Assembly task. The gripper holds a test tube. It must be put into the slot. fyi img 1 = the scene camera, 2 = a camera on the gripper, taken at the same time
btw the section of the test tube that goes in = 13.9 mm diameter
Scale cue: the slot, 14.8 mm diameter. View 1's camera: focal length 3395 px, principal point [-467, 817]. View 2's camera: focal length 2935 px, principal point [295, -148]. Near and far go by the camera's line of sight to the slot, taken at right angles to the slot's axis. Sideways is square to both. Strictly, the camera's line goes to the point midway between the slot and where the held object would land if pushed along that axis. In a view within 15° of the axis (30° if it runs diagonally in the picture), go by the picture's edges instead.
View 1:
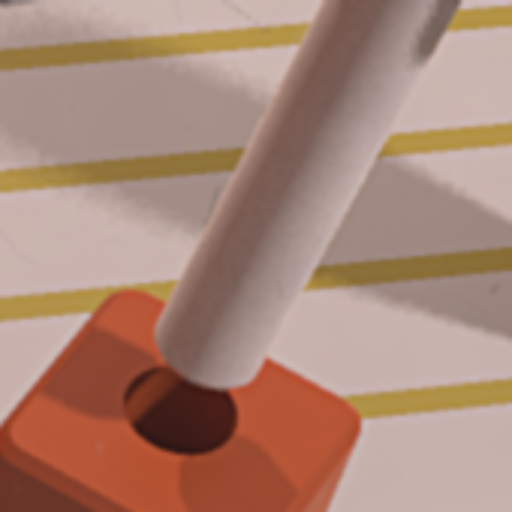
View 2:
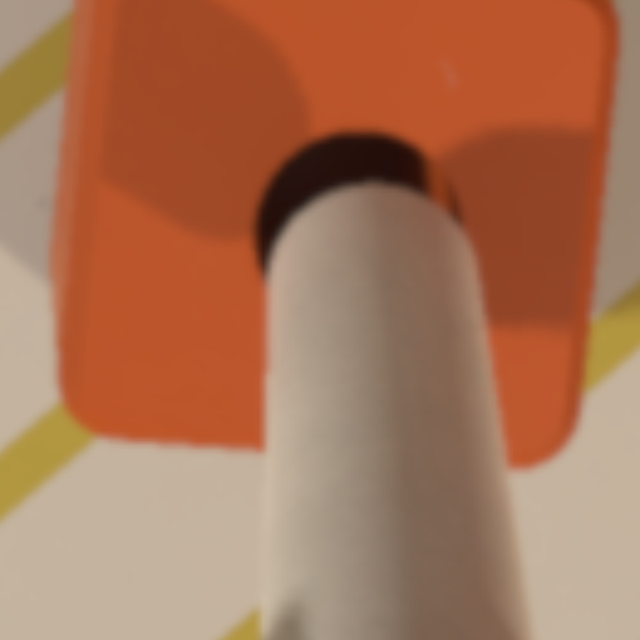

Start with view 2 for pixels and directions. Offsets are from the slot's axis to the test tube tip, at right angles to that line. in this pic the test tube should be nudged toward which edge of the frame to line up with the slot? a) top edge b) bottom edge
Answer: a

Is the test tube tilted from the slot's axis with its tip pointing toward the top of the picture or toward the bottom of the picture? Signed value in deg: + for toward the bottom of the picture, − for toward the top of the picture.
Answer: -11

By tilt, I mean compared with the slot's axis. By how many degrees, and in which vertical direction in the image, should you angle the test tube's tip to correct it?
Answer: 11° down

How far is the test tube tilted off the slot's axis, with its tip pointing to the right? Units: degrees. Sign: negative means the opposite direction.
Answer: 5
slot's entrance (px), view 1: [180, 410]
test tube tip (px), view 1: [203, 354]
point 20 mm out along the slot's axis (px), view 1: [218, 304]
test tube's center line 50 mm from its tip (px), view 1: [373, 34]
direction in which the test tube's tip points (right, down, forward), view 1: [-0.24, 0.62, 0.74]
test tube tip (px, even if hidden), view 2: [372, 277]
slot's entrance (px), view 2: [358, 233]
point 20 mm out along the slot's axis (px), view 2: [395, 292]
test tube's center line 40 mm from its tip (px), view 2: [391, 565]
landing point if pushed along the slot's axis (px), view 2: [355, 249]
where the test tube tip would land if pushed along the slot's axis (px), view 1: [185, 405]

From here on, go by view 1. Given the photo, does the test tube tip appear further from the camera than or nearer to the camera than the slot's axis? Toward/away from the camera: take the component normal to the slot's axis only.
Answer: further

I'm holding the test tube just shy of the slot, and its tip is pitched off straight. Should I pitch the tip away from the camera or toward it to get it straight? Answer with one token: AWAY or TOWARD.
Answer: AWAY

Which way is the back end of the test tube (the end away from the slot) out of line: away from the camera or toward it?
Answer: Away from the camera
